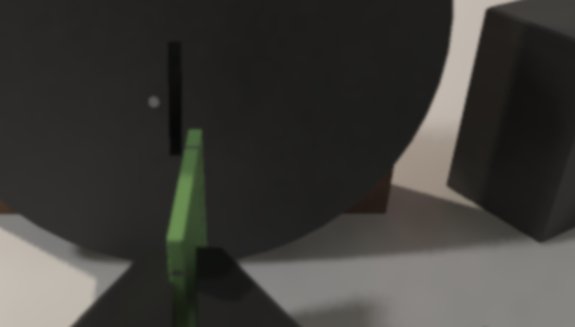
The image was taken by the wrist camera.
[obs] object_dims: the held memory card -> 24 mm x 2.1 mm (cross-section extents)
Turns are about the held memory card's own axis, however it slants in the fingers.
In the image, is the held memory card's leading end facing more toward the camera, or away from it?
away
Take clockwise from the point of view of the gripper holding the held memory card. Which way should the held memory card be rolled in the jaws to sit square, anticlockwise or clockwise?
clockwise
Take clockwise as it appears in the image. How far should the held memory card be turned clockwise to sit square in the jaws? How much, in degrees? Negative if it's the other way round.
3
